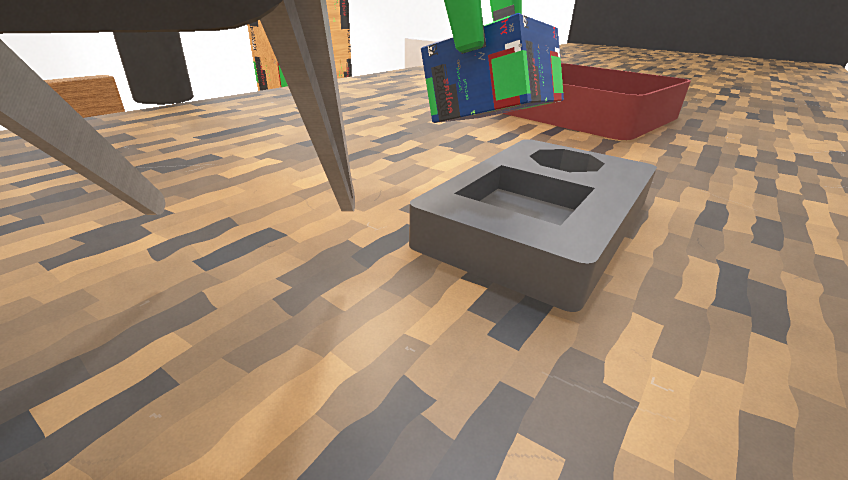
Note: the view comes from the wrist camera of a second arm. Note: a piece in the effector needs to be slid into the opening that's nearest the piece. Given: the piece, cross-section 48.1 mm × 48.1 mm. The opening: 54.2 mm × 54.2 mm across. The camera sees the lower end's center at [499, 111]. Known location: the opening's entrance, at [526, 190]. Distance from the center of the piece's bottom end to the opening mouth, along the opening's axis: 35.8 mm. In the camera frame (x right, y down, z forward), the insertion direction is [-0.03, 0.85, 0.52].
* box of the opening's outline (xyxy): [453, 165, 595, 225]
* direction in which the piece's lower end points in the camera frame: [0.17, 0.95, 0.25]
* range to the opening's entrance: 22.0 cm
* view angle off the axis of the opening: 68 deg
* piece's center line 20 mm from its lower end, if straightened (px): [505, 67]
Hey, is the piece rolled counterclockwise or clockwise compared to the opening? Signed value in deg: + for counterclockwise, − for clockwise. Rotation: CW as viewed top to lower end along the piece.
+1
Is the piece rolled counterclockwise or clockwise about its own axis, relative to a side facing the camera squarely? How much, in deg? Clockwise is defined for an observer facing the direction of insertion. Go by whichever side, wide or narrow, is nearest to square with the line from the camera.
25 deg clockwise
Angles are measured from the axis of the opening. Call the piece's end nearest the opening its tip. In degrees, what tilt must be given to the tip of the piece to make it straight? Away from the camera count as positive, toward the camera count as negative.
+14°
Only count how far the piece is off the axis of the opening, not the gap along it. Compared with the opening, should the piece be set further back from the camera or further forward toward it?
Further forward
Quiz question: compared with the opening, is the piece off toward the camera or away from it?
Away from it
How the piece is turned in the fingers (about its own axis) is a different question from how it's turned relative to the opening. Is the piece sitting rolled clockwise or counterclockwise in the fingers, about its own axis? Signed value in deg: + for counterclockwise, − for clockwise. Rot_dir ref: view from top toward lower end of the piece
-7
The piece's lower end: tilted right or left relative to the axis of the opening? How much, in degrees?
15 deg right
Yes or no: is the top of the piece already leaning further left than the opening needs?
yes
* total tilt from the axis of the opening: 21 deg
